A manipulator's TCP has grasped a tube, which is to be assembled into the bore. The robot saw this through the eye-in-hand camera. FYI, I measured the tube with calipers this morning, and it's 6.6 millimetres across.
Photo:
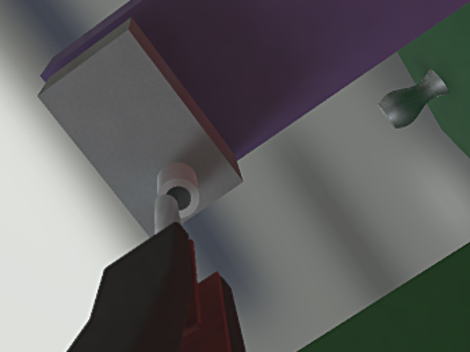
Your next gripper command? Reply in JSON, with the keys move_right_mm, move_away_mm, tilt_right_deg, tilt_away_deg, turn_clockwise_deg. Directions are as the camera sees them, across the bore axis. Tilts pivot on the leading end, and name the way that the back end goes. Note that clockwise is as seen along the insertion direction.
{"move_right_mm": 3.5, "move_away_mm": -1.0, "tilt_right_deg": -1, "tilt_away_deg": 9, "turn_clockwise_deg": 0}
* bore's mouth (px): (178, 198)
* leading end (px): (165, 206)
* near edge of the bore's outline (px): (177, 186)
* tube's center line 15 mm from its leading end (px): (167, 220)
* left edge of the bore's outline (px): (165, 199)
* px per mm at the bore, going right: 3.6
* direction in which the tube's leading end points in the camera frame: [-0.01, -0.06, 1.00]
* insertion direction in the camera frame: [0.01, -0.22, 0.98]
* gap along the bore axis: 2.7 mm
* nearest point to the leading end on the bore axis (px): (178, 202)
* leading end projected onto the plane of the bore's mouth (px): (165, 202)
